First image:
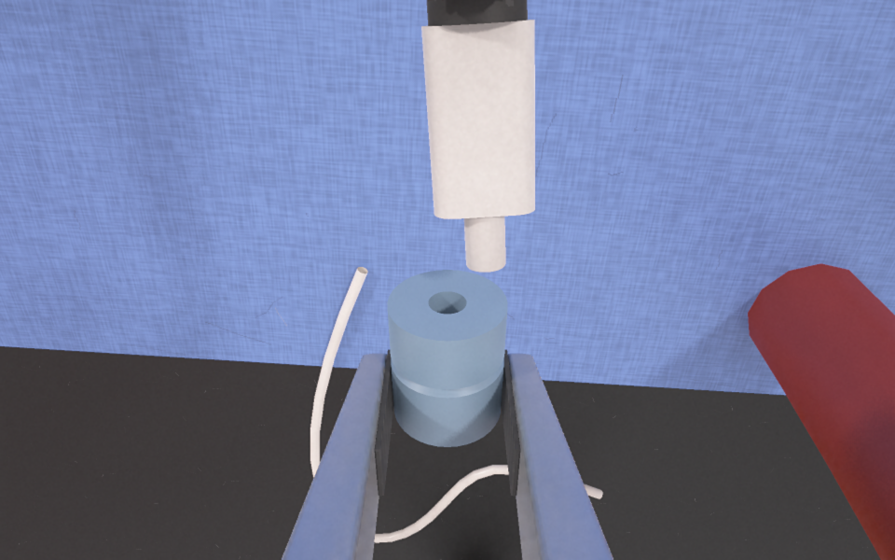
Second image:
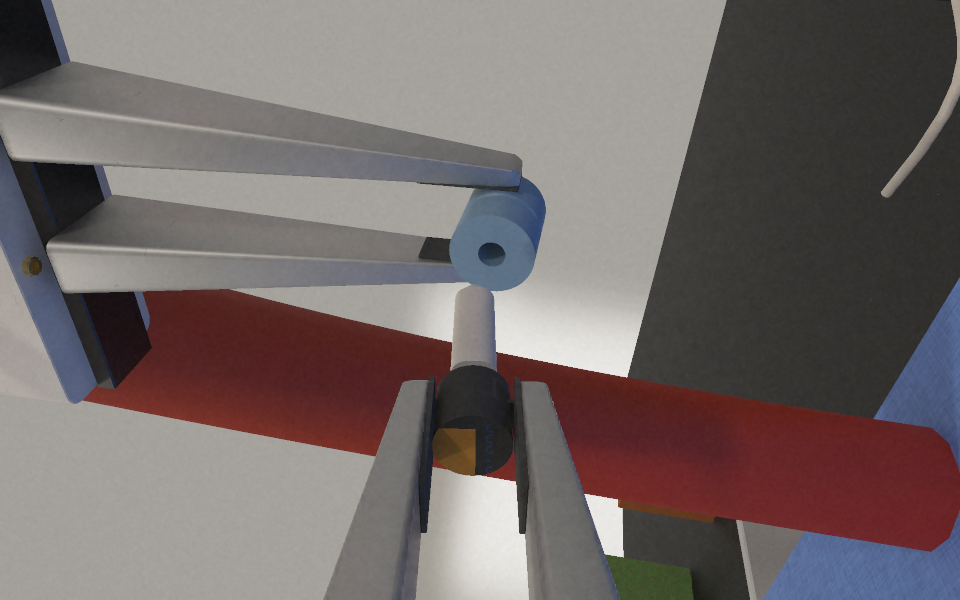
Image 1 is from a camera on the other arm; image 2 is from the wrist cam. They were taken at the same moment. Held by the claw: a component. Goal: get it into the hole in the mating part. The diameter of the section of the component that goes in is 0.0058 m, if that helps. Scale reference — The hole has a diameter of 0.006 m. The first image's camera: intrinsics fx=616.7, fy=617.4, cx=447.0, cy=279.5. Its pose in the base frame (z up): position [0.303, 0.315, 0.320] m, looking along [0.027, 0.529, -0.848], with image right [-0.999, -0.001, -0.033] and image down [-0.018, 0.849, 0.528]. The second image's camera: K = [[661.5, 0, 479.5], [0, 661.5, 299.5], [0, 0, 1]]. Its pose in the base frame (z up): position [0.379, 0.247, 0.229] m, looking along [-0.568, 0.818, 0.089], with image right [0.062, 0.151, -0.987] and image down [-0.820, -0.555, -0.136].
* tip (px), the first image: (486, 264)
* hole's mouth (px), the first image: (447, 302)
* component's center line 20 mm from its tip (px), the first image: (481, 124)
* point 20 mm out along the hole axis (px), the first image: (447, 184)
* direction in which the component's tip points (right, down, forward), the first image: [0.06, 0.92, 0.40]
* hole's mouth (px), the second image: (491, 254)
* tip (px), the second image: (474, 295)
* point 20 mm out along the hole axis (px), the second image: (473, 306)
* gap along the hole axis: 8.2 mm
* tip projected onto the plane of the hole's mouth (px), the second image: (481, 275)
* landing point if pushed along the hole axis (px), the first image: (484, 310)
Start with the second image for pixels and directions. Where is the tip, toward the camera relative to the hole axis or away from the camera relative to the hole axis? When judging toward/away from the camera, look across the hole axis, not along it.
away
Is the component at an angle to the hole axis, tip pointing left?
yes
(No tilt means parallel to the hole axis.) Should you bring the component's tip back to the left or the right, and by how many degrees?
The right, 9°
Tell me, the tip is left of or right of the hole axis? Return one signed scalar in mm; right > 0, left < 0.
-0.5
